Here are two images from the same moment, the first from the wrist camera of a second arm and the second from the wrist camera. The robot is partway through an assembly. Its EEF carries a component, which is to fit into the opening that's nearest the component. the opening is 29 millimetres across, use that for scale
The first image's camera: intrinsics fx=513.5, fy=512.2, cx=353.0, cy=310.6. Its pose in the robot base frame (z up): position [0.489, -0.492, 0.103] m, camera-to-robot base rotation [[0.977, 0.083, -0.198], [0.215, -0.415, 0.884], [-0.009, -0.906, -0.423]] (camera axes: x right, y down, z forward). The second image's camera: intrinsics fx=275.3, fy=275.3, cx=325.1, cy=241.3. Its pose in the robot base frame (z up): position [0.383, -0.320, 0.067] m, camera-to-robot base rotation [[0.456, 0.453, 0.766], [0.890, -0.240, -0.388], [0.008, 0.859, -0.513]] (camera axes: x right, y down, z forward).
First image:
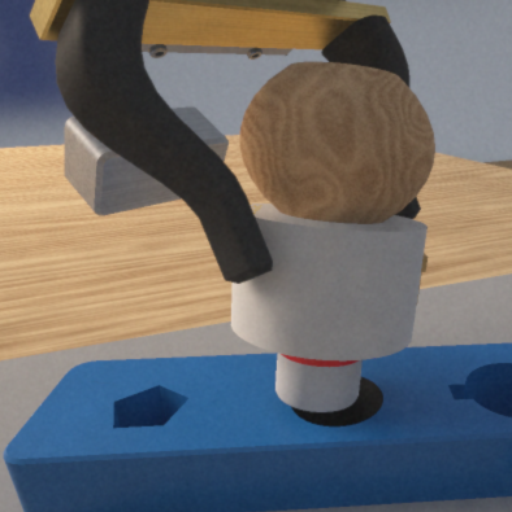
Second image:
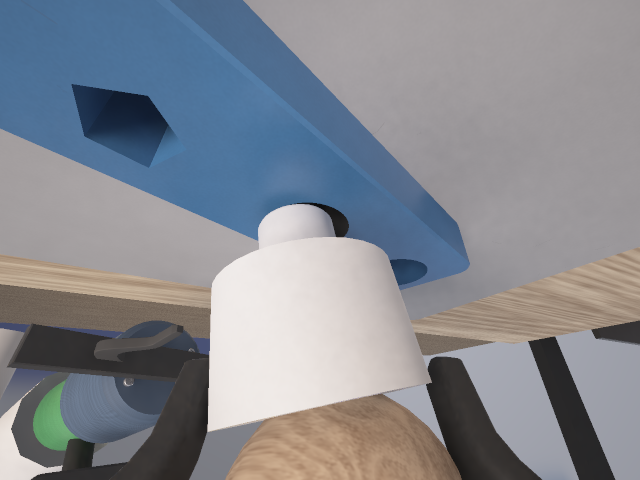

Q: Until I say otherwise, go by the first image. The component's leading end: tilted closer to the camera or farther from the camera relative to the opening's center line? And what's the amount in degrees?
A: 8° closer
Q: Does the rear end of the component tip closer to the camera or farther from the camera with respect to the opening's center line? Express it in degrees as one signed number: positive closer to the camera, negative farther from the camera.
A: -8
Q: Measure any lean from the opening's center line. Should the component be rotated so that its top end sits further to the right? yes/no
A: no
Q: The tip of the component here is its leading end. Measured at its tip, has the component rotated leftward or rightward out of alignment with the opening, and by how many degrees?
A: Leftward, 7°
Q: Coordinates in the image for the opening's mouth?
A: (336, 397)
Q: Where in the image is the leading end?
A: (317, 393)
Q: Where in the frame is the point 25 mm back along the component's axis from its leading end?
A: (323, 315)
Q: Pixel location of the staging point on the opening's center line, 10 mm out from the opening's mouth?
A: (336, 370)
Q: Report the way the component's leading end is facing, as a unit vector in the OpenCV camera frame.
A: [-0.10, 0.95, 0.29]
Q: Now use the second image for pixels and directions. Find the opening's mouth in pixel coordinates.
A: (308, 227)
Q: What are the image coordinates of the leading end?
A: (295, 226)
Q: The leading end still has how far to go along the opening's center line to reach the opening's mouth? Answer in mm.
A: 2.3 mm
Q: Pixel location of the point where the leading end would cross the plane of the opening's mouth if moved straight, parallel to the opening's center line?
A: (295, 221)
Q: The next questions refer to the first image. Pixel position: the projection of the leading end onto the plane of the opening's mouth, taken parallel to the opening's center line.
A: (317, 399)
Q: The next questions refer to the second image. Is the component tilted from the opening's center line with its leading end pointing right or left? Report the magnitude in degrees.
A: 10° left
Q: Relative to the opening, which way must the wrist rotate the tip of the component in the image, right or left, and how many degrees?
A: Right, 10 degrees
